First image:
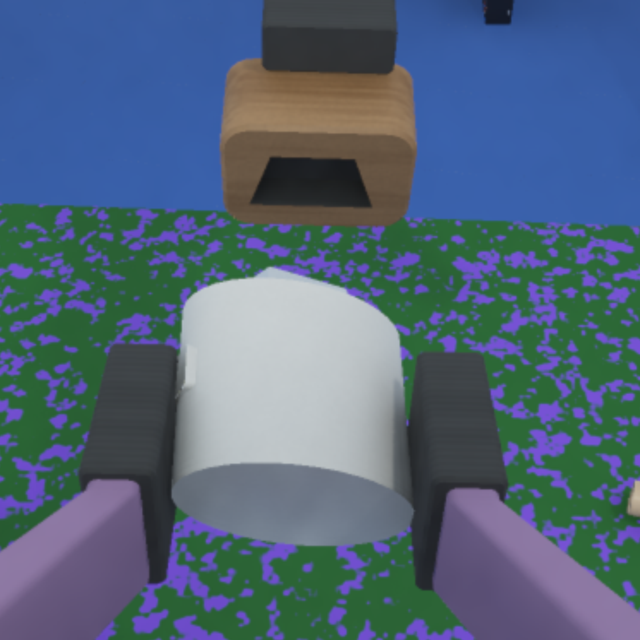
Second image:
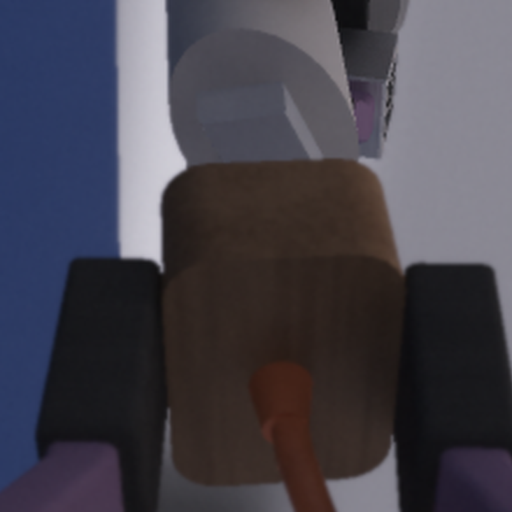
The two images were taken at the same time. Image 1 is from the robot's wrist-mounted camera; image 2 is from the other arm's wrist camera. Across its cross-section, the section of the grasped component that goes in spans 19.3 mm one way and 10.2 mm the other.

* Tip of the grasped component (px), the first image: x=293, y=296
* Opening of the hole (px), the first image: x=311, y=182
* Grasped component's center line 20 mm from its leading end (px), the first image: x=294, y=412
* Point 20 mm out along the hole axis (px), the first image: x=310, y=278
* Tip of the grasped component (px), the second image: x=269, y=163
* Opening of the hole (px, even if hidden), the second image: x=268, y=280
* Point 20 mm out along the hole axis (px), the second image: x=255, y=172
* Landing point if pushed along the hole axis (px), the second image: x=286, y=296
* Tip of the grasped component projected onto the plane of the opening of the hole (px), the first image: x=297, y=173
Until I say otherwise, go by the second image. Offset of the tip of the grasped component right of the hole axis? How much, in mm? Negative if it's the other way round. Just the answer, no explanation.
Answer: 2
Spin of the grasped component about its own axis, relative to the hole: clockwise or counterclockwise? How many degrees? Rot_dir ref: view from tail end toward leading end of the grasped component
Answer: 24.8° clockwise
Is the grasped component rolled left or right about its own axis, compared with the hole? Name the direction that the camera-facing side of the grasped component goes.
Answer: Left
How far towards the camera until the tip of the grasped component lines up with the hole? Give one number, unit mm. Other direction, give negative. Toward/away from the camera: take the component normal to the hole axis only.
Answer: 3
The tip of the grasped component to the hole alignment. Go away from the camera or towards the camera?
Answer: Towards
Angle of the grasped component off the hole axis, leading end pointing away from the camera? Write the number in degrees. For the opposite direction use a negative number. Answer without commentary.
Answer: 2.0
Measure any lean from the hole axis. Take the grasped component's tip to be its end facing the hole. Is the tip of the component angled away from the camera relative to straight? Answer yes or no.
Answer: yes
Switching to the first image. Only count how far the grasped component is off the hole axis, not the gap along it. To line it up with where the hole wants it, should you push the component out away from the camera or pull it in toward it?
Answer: Push out
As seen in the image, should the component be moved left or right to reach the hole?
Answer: Right
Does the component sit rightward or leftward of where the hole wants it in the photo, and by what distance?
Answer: Leftward, 2 mm
